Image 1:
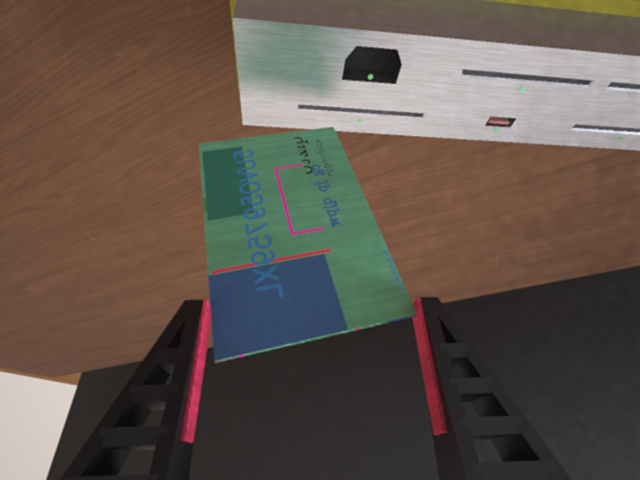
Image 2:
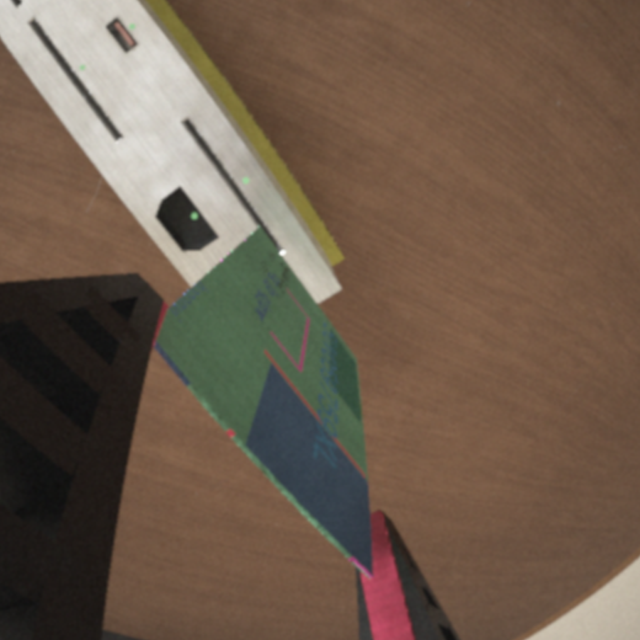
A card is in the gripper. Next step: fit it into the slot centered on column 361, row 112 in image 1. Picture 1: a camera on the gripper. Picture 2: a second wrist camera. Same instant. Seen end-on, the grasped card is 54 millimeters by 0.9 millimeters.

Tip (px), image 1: (268, 135)
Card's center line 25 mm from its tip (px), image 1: (279, 177)
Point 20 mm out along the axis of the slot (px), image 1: (366, 143)
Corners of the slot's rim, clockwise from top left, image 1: (299, 105), (423, 114), (421, 118), (299, 109)
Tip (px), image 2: (309, 295)
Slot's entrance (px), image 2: (234, 187)
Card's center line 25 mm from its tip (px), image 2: (304, 323)
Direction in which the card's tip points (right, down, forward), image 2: [0.14, -0.31, 0.94]
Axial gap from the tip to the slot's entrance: 16 mm
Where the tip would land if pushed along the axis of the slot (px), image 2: (304, 275)
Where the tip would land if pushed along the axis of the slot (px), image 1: (270, 110)

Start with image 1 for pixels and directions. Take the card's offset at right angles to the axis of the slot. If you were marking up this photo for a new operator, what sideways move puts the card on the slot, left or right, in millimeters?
Right, 39 mm

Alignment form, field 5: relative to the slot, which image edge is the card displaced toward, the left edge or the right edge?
Left edge

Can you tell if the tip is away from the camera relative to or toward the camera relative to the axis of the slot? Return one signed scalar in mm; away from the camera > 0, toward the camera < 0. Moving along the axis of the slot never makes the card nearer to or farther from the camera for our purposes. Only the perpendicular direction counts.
-3

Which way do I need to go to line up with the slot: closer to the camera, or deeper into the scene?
Deeper into the scene.

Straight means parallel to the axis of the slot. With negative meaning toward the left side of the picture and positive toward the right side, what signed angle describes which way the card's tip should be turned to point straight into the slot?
+12.4°

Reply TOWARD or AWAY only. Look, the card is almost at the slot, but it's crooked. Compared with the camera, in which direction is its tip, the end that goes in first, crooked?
AWAY

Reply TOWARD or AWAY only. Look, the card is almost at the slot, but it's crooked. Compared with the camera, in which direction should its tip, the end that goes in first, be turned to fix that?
TOWARD

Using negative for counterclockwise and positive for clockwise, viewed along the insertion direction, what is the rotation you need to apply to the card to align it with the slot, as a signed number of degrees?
+3.6°

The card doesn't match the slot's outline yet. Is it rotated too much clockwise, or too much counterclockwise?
It's rotated too much counterclockwise.

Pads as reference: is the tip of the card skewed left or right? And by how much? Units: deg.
Left, 12.3°

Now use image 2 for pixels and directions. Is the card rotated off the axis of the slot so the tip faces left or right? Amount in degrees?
Right, 8.9°

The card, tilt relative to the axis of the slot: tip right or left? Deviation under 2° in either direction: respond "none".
Right
